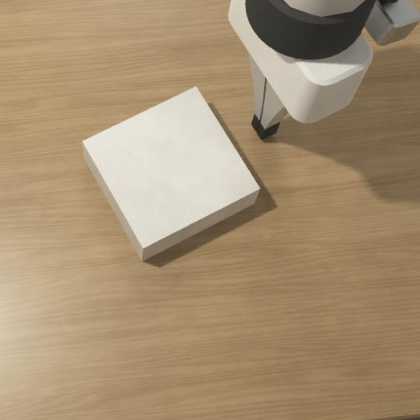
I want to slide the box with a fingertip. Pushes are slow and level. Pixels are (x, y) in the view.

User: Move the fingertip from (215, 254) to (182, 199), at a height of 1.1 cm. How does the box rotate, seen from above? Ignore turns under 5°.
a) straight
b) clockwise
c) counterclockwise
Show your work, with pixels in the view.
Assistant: In the view, it goes mostly up.
The center of mass is at (169, 172).
The push's line passes through the center of mass.
Pushing up, through the center of mass, slides it with almost no turn.
Answer: a
